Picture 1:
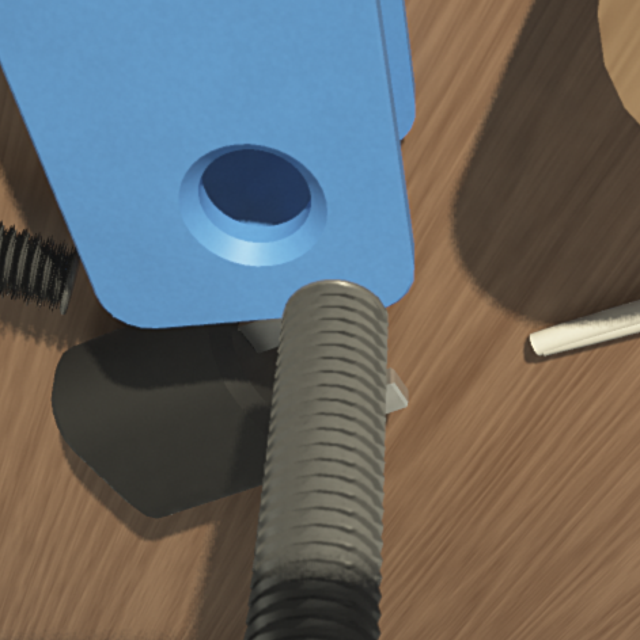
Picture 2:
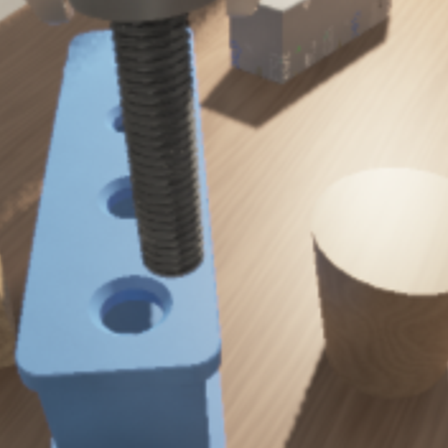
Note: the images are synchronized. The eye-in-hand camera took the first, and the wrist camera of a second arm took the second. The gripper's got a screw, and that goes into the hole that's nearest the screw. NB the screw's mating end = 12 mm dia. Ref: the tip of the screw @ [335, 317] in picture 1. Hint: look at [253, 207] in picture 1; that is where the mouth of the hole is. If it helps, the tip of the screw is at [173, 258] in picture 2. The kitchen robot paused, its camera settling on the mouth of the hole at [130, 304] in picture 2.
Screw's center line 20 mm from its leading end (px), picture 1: [325, 453]
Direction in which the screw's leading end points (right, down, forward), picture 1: [0.00, -0.76, 0.65]
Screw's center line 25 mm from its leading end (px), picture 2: [161, 145]
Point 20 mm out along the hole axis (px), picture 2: [118, 228]
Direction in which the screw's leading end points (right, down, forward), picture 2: [0.06, 0.70, 0.71]
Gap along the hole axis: 15.6 mm
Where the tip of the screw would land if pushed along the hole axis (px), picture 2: [179, 316]
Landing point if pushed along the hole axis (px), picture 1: [342, 230]
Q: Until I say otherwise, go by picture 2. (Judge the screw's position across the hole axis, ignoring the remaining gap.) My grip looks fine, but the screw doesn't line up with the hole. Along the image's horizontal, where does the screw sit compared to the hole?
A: To the right of it.
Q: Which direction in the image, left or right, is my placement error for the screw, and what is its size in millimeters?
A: Right, 9.4 mm
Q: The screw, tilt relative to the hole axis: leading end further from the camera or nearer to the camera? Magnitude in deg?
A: Further, 1 degree
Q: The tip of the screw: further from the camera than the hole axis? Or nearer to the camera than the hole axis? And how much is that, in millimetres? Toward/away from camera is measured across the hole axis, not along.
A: Nearer, 5.2 mm
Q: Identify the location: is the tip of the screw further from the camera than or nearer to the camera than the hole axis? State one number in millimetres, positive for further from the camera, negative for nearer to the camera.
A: -5.2
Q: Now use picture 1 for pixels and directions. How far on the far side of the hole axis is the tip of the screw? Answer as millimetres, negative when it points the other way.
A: 1.5
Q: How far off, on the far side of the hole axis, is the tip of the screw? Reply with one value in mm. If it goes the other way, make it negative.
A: 1.5
